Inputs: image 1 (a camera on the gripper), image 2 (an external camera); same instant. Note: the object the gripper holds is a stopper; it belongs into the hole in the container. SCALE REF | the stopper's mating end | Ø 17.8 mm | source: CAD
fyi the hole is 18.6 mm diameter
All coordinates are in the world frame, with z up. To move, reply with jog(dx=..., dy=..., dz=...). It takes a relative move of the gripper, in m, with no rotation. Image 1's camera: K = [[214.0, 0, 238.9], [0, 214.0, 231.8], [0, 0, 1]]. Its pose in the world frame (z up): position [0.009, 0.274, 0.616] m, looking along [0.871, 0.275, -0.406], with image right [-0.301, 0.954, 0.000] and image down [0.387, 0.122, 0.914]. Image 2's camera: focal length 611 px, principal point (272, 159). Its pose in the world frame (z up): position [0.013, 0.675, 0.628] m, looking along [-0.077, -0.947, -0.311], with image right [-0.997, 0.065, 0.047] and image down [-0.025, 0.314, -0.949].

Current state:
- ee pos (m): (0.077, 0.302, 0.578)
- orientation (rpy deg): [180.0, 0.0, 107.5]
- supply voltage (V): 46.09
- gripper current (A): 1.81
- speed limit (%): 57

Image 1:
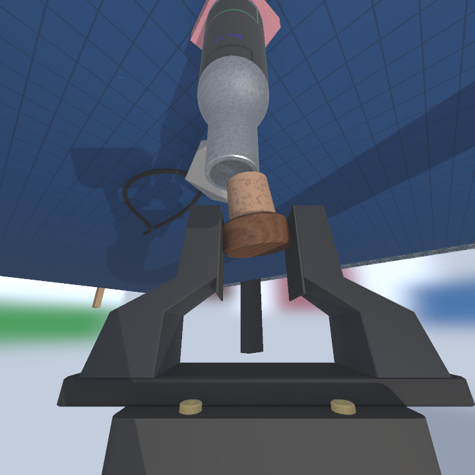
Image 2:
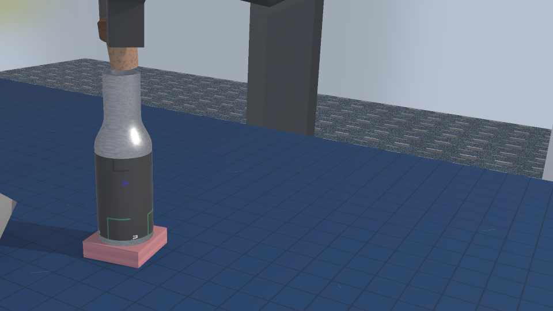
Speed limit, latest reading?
57%
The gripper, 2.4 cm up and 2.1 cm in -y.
jog(dx=0.000, dy=-0.021, dz=0.024)
